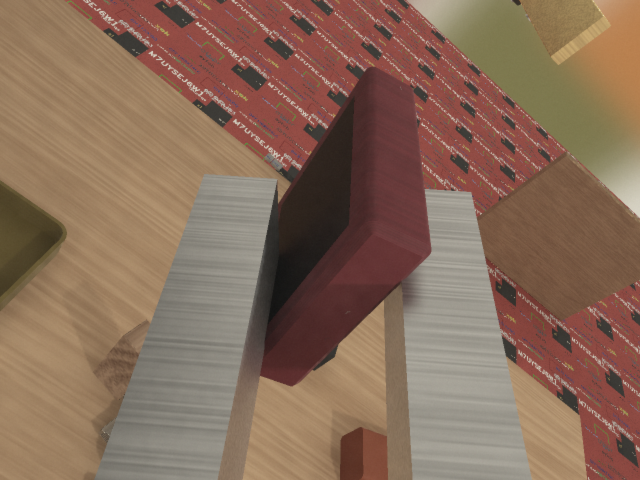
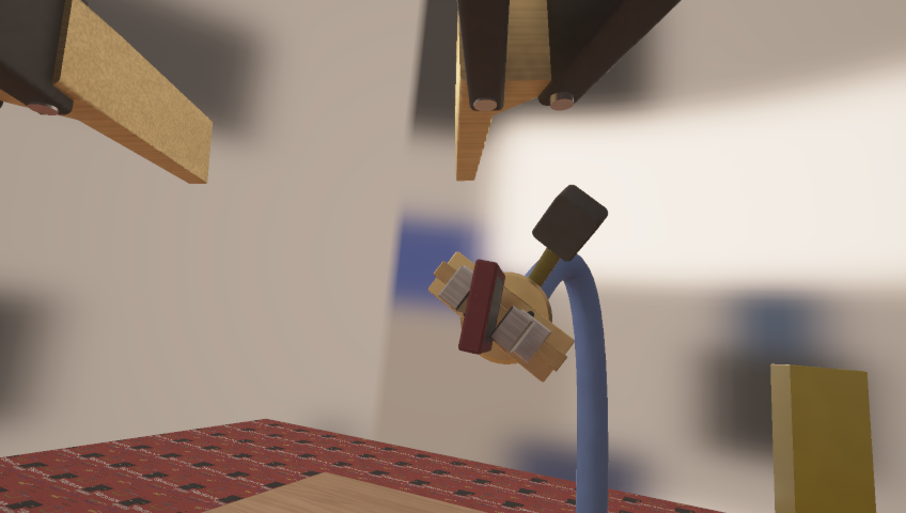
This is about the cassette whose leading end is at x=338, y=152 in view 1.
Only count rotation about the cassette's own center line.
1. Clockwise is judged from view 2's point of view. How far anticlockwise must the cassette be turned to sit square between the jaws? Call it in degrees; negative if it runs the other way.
-26

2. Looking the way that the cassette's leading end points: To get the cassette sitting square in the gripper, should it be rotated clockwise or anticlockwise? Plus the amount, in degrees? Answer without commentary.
anticlockwise, 26°

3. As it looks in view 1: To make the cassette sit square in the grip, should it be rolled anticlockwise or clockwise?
anticlockwise

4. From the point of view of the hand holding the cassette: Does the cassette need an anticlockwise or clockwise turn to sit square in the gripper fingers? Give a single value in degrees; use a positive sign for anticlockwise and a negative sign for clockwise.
26
